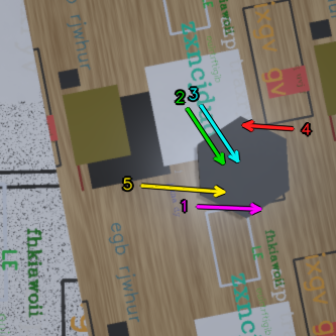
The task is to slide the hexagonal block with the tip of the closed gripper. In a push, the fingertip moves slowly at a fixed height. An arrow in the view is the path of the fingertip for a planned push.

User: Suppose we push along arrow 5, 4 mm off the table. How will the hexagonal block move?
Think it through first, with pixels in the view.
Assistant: The push goes from [142, 185] to [223, 192].
In the view, it goes mostly right.
The center of mass is at [241, 167].
The push's line passes below the center of mass.
Pushing right, below the center of mass, turns it counterclockwise.
Answer: It slides, and turns counterclockwise by about 15° (seen from above).
